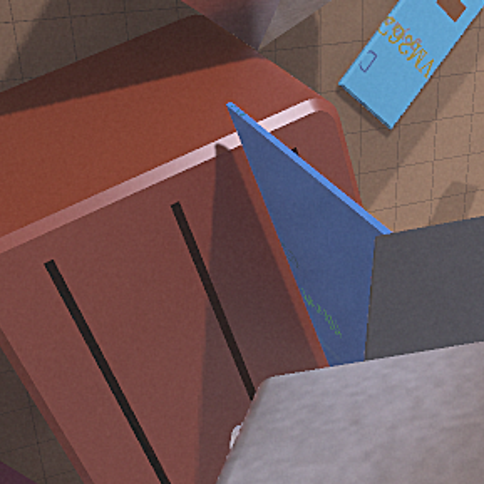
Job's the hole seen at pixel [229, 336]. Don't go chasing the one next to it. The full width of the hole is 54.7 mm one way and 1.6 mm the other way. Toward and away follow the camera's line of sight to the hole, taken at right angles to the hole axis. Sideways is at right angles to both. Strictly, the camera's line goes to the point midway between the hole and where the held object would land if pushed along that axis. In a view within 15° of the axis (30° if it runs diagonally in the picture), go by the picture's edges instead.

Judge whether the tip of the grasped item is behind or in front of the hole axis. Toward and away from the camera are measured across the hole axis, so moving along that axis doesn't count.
In front
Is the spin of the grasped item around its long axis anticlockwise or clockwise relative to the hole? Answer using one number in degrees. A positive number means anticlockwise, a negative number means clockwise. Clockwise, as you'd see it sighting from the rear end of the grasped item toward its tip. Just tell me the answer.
+2.7
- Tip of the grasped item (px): (284, 246)
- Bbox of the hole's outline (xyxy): [171, 205, 275, 444]
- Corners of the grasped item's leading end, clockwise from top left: (228, 112), (233, 109), (330, 356), (326, 358)
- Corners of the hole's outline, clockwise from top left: (171, 209), (180, 205), (275, 440), (268, 444)
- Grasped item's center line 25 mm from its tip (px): (354, 315)
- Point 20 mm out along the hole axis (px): (277, 395)
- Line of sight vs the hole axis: 36.9°
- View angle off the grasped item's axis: 35.3°
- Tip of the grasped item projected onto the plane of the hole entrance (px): (279, 241)
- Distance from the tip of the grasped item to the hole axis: 18.9 mm
